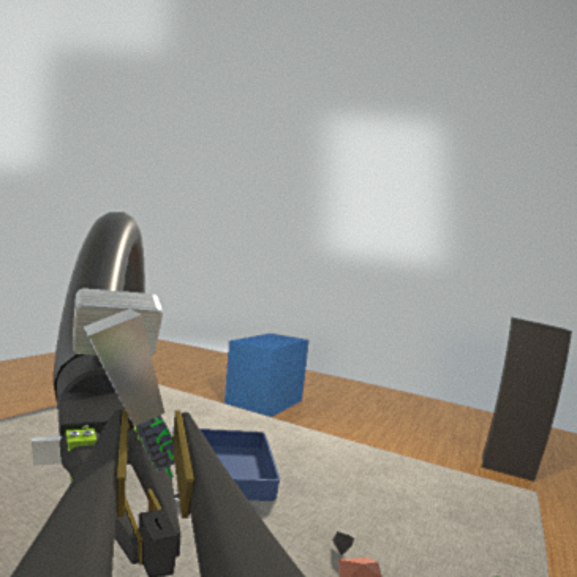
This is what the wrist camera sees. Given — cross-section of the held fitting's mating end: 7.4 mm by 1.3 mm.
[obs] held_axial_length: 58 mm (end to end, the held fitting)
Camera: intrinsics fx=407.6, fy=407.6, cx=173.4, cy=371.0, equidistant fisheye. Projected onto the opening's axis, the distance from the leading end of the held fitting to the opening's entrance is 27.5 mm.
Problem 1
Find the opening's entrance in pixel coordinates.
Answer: [158, 523]
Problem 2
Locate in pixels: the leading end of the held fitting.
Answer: [169, 473]
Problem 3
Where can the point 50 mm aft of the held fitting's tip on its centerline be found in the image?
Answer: [119, 344]
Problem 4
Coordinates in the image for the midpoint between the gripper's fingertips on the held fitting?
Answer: [150, 426]
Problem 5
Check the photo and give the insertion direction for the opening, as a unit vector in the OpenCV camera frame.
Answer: [-0.07, 0.93, 0.36]
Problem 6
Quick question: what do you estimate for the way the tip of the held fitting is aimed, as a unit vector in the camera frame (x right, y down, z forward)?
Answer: [0.30, 0.89, 0.34]
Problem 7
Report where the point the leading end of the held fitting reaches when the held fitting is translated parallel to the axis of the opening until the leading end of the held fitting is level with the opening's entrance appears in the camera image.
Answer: [164, 529]
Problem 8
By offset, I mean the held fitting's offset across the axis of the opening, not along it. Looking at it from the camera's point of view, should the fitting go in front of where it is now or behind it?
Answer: behind
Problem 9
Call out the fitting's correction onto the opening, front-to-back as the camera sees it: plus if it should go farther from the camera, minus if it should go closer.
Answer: +2.8 mm
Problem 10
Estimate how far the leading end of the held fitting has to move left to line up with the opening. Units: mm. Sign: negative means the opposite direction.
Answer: 2.7
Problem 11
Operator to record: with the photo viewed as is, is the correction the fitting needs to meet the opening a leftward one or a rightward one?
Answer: Leftward
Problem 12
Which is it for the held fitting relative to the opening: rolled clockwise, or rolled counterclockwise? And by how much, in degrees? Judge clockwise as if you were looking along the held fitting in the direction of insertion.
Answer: Hard to tell from this view: probably between 8.0 degrees clockwise and 22.0 degrees counterclockwise. A closer look or another angle would help.
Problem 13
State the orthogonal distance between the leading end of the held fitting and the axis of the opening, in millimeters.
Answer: 3.9 mm
